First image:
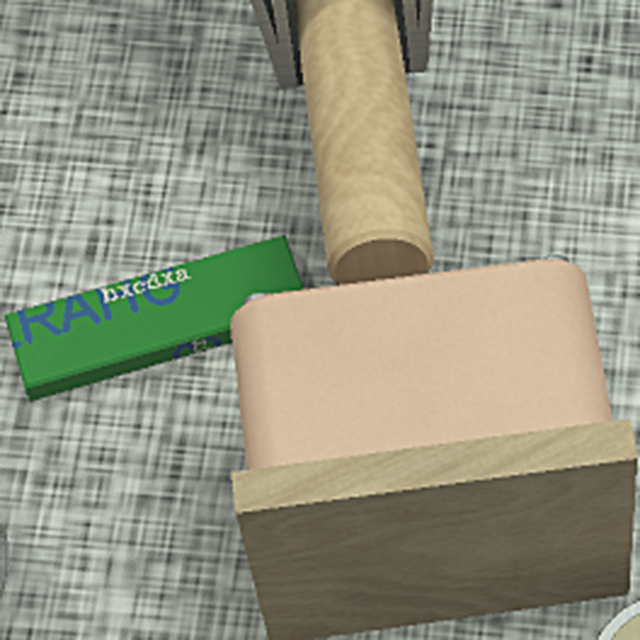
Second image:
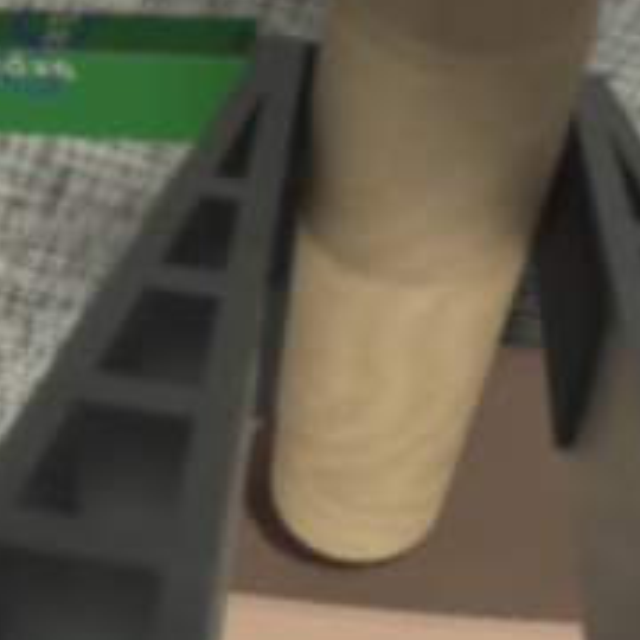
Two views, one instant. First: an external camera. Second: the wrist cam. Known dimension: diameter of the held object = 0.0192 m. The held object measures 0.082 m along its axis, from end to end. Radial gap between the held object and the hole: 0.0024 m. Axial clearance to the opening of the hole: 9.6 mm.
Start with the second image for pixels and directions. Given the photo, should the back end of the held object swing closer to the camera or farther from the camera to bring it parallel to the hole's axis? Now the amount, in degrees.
closer, 6.4°

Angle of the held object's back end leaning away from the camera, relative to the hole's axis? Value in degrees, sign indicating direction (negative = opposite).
6.4

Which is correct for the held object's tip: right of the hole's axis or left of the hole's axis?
right

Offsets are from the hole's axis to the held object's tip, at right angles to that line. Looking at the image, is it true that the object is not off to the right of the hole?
No

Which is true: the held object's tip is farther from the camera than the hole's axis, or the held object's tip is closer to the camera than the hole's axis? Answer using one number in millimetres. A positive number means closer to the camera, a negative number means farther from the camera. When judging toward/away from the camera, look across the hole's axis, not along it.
5

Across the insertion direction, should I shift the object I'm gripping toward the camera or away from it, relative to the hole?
I should shift it away from the camera.
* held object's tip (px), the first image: (381, 268)
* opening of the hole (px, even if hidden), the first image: (381, 328)
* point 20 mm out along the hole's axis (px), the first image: (368, 234)
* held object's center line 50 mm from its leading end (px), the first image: (352, 61)
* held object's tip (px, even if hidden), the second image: (356, 488)
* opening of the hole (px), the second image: (341, 474)
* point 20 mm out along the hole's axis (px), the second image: (355, 414)
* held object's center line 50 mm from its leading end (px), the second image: (412, 238)
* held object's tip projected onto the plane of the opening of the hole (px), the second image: (350, 513)
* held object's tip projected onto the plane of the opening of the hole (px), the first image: (388, 313)
